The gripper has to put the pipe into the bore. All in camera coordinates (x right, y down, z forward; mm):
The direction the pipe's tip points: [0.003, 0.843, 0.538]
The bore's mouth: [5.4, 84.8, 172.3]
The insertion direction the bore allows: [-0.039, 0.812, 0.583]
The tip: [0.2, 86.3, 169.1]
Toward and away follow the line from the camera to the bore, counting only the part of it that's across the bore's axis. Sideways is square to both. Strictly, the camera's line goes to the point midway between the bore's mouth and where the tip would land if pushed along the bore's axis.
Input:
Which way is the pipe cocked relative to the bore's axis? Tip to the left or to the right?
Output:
Right

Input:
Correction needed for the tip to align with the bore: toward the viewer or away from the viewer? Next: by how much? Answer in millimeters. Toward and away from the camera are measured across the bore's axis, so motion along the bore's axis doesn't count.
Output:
4.0 mm away

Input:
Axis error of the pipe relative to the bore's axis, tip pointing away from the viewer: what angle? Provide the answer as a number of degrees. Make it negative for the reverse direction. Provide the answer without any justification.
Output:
-2.9

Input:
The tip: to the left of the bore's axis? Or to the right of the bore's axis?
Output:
Left
